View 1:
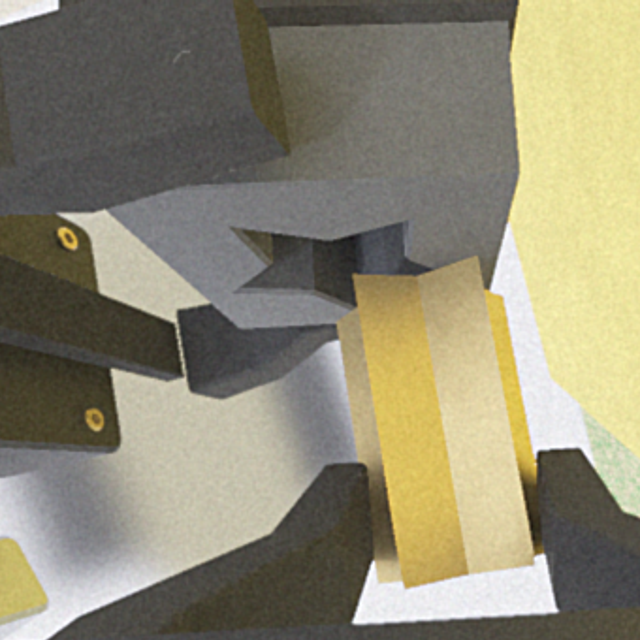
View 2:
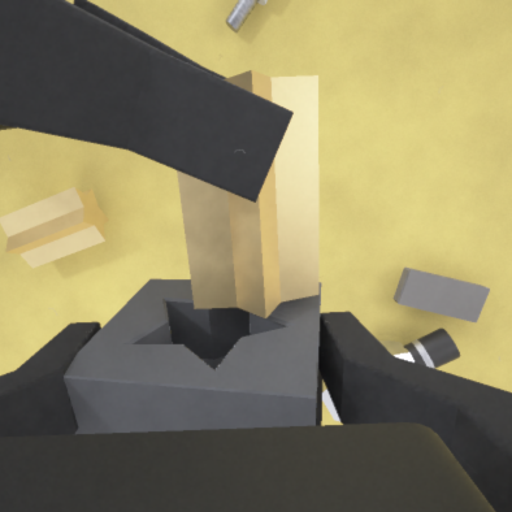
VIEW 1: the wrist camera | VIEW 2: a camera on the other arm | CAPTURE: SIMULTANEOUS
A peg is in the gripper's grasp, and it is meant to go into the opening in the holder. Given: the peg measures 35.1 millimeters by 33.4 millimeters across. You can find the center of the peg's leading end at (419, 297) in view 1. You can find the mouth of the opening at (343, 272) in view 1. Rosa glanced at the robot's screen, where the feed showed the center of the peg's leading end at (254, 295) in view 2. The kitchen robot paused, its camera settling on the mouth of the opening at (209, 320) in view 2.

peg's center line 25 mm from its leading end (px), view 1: (441, 421)
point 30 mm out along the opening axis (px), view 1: (353, 439)
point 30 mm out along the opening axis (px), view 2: (197, 209)
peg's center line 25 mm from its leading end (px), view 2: (248, 207)
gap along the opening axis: 1.8 mm
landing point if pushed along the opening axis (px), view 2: (254, 300)
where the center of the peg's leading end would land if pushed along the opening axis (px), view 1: (418, 289)

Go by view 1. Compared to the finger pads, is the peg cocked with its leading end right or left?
left

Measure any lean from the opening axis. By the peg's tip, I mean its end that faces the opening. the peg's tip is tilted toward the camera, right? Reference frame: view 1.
no

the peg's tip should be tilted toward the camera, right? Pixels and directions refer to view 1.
yes

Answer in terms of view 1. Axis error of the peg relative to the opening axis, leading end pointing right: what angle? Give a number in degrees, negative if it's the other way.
-5.5

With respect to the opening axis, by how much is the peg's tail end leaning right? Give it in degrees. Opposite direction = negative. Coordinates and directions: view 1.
5.5

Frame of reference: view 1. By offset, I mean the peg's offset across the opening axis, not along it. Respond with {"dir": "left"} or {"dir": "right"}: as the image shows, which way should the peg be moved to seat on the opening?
{"dir": "left"}

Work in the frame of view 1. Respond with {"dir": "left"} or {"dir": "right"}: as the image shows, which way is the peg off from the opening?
{"dir": "right"}

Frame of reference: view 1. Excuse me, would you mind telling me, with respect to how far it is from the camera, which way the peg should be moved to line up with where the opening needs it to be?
Nearer the camera

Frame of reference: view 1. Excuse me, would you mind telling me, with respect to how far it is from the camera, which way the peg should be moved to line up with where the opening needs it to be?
Nearer the camera

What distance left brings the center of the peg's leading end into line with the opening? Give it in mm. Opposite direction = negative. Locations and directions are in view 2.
13.1

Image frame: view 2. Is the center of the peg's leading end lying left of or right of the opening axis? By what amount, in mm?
13.1 mm right
